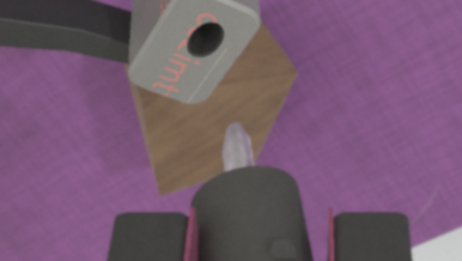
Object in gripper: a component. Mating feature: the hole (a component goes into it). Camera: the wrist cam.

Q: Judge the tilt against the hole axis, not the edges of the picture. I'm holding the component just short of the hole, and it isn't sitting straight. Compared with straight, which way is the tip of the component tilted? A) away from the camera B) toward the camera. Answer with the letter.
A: B
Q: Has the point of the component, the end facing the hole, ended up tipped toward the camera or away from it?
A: Toward the camera
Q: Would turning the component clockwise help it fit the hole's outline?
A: Yes.
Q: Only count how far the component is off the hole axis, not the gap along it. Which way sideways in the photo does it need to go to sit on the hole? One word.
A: left
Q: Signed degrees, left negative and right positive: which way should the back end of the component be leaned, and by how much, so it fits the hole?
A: -6°
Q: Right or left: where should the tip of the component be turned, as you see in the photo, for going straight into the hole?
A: right
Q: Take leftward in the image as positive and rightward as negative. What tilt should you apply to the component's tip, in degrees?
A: -6°
